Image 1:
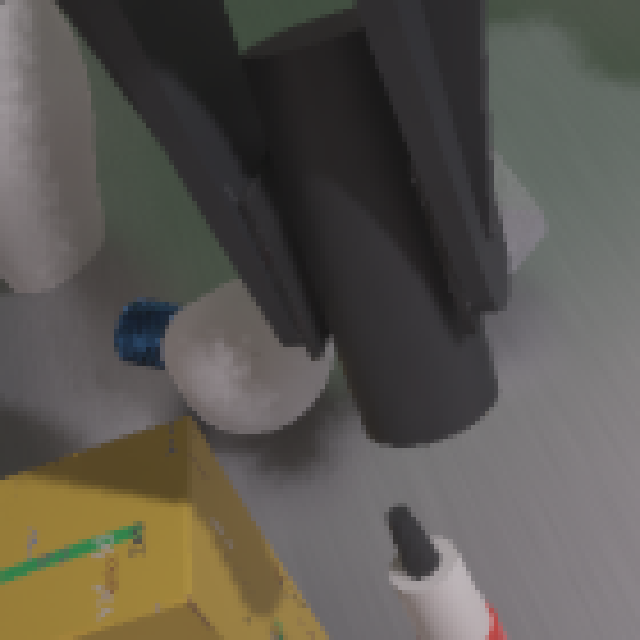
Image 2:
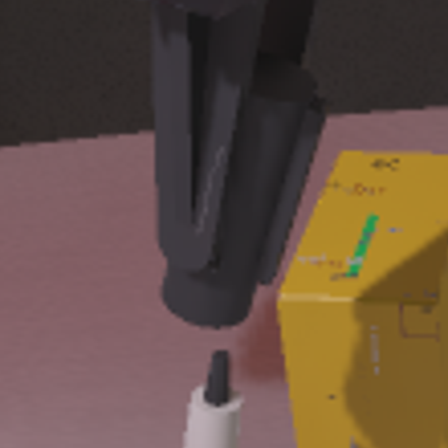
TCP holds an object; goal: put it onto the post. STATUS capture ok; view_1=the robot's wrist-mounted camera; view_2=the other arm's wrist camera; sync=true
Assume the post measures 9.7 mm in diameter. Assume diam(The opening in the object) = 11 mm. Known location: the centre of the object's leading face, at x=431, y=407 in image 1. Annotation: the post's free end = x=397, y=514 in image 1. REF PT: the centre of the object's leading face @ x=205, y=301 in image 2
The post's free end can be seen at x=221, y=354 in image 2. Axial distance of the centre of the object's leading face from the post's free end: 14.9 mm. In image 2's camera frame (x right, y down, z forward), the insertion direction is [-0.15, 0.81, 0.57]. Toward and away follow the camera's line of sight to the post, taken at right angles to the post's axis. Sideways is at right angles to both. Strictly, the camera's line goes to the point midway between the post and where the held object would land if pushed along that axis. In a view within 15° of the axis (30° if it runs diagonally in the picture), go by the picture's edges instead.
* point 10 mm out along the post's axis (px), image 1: x=367, y=454
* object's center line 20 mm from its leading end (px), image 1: x=380, y=235
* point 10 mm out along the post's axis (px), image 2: x=227, y=303
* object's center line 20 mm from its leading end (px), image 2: x=234, y=196
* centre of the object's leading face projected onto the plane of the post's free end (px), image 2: x=197, y=378
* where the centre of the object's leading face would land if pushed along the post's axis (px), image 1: x=470, y=502
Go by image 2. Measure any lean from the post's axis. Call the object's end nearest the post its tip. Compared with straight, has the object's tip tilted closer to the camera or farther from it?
Farther from the camera.
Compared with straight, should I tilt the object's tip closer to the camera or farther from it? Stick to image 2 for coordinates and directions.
Closer to the camera.
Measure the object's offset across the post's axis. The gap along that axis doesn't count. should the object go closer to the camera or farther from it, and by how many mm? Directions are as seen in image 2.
farther from the camera, 8 mm
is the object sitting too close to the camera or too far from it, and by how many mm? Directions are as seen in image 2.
too close to the camera, 8 mm
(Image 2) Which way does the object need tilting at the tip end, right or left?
Right
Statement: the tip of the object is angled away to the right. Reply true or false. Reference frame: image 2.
false
